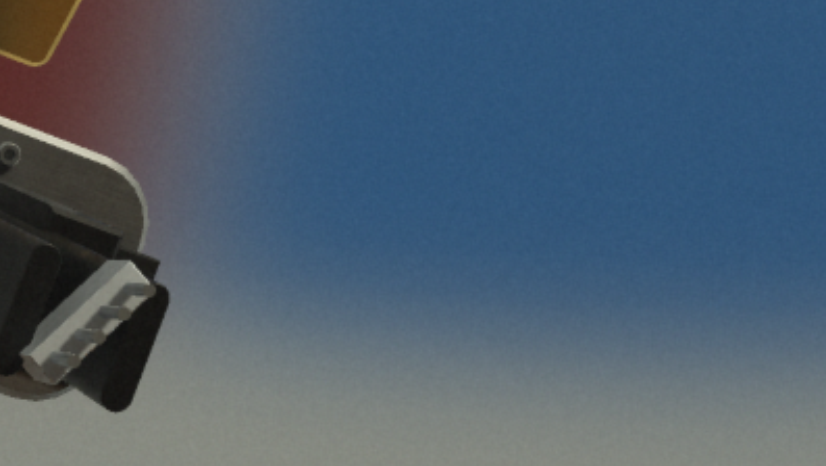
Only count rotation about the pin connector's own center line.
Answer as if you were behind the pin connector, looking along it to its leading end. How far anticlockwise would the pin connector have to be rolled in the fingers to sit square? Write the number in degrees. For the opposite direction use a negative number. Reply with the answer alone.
-29.1
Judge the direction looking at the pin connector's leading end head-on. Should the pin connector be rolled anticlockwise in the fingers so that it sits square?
Yes
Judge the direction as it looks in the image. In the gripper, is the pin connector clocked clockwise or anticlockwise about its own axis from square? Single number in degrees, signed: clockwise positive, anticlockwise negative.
+29.1
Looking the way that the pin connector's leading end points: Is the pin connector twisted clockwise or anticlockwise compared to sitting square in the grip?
Anticlockwise
